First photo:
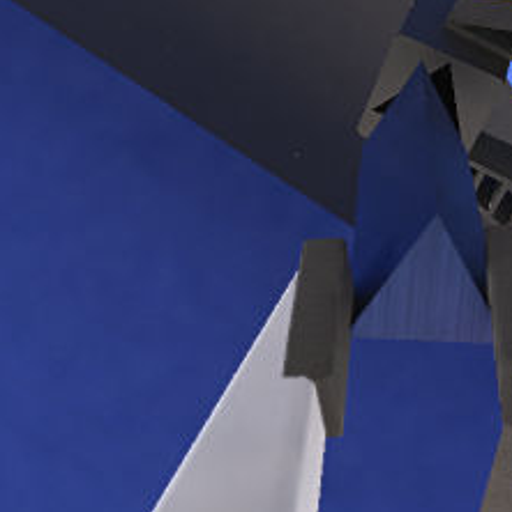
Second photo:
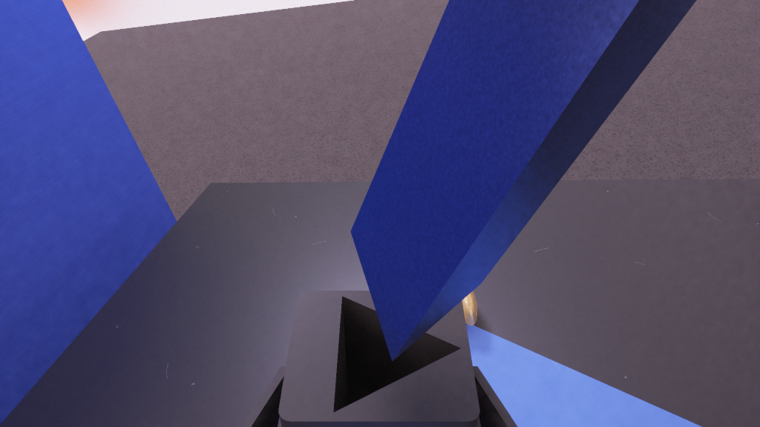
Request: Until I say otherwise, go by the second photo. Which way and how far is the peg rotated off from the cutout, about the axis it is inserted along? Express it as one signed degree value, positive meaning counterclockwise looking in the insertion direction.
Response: +18°

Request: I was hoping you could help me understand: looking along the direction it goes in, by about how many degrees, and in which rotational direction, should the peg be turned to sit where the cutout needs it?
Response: 18° clockwise

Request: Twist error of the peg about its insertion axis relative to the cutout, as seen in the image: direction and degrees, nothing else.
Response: counterclockwise 18°

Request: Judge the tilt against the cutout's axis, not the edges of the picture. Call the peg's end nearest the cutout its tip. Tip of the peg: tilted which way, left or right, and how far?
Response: 18° to the left

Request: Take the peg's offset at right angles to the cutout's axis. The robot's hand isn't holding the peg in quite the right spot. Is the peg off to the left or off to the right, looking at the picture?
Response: It's off to the right.

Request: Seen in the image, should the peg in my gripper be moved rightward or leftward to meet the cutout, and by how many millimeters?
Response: Leftward, 5.2 mm

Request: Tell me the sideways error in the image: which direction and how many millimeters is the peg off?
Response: Right, 5.2 mm

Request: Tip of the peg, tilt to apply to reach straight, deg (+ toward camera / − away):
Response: 7°

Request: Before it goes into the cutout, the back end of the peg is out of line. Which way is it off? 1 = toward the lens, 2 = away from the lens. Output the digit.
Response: 1

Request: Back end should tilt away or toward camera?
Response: away

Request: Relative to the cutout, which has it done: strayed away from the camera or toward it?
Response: away
